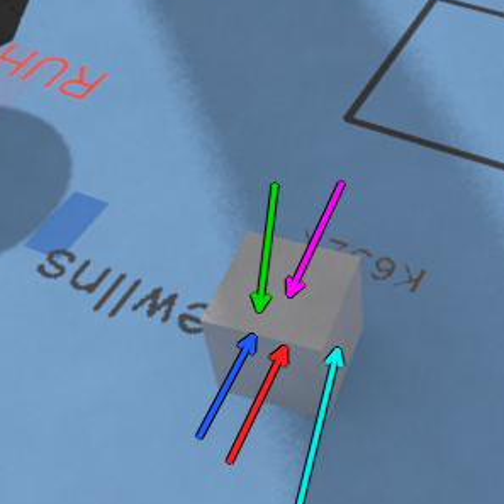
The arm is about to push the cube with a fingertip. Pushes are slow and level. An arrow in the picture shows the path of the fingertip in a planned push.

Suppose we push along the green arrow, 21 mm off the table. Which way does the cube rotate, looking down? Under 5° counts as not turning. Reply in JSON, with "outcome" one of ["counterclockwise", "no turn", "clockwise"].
{"outcome": "counterclockwise"}
